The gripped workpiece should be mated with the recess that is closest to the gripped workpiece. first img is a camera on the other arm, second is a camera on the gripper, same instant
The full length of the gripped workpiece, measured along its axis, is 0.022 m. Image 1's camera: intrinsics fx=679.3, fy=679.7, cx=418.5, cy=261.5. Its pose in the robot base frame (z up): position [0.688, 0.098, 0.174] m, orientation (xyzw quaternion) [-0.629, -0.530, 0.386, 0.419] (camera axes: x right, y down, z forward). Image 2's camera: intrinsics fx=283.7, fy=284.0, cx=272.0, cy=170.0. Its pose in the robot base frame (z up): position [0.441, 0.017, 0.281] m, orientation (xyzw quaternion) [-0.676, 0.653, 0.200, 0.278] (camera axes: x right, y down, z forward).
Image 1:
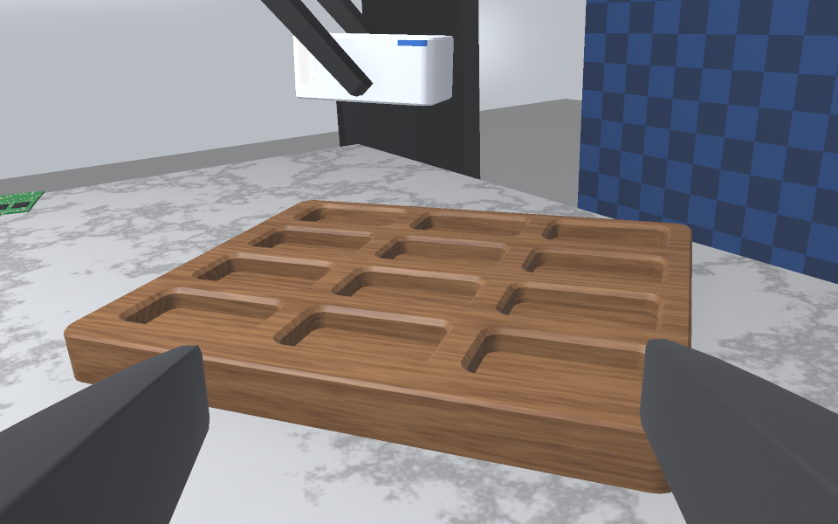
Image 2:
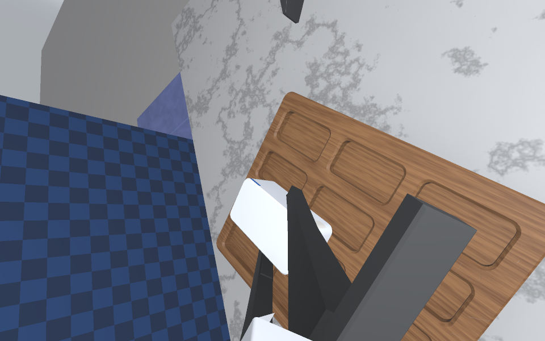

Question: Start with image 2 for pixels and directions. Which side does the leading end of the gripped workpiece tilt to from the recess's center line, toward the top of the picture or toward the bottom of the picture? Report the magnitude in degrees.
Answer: 0°
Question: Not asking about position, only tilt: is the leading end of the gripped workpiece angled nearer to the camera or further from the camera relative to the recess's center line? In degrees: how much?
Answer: 3° nearer
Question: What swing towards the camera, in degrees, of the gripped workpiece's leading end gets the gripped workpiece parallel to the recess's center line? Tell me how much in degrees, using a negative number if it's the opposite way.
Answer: -3
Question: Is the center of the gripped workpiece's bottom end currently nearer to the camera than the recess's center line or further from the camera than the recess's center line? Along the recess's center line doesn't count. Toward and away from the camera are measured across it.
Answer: Nearer
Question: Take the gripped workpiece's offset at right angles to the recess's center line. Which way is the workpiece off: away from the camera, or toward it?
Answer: toward
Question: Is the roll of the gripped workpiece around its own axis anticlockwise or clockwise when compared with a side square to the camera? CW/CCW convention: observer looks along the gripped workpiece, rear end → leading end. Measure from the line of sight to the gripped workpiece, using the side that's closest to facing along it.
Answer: Clockwise
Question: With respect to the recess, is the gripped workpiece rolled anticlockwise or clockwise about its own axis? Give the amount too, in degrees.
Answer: 1° anticlockwise
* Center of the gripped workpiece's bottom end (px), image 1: (374, 98)
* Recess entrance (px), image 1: (408, 285)
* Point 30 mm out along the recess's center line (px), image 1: (405, 216)
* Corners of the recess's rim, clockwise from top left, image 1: (331, 292), (362, 266), (483, 278), (462, 307)
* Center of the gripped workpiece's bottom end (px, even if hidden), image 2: (289, 221)
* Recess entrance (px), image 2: (335, 217)
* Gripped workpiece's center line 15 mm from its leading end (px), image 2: (272, 222)
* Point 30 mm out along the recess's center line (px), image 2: (316, 217)
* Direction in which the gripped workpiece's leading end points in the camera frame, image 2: [0.67, 0.11, 0.73]
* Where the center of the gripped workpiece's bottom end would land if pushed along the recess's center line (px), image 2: (345, 219)
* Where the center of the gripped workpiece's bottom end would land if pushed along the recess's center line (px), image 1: (386, 286)
